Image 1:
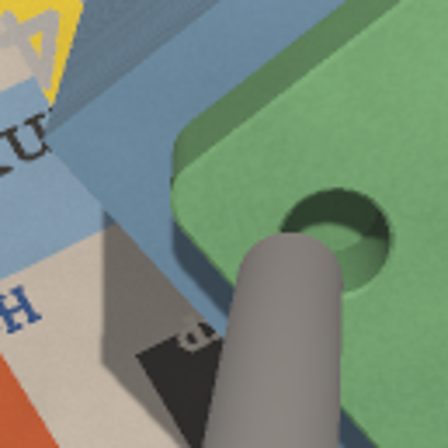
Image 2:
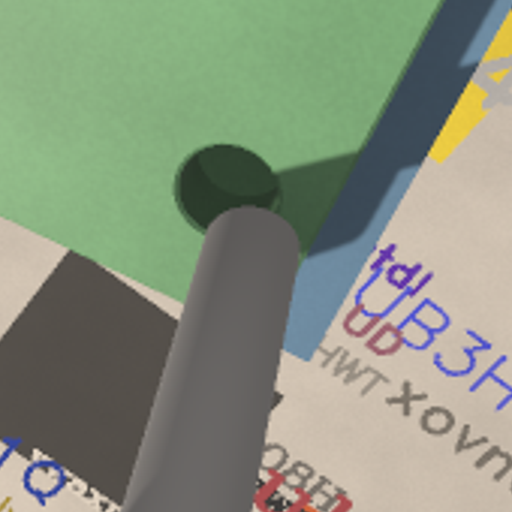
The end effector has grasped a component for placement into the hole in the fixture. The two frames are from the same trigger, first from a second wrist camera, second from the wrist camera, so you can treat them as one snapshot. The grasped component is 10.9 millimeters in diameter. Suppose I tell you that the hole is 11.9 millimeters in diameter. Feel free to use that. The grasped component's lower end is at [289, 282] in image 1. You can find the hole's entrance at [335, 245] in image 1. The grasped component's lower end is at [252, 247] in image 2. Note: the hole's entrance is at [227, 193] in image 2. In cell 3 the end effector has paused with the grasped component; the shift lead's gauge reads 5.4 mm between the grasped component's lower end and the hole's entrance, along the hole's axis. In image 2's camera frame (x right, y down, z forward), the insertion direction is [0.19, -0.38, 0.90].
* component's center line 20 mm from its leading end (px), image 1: [279, 374]
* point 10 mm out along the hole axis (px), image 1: [344, 286]
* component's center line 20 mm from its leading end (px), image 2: [223, 362]
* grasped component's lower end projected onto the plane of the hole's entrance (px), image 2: [259, 225]
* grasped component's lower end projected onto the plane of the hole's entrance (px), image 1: [286, 260]
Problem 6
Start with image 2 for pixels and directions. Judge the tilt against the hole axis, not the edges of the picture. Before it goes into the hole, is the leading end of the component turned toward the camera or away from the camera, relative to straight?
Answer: toward
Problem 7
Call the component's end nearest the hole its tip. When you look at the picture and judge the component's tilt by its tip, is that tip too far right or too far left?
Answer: The tip is too far left.
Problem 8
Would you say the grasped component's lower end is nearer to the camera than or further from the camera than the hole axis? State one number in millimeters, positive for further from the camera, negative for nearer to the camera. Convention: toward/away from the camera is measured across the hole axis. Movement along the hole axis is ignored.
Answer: 2.4
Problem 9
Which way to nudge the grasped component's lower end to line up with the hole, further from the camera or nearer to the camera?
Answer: nearer
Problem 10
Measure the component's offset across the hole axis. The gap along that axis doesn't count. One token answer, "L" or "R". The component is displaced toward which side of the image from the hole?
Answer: R
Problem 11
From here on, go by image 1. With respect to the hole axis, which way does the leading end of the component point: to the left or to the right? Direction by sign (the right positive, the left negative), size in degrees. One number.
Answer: 6
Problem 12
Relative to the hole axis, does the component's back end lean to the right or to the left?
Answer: left
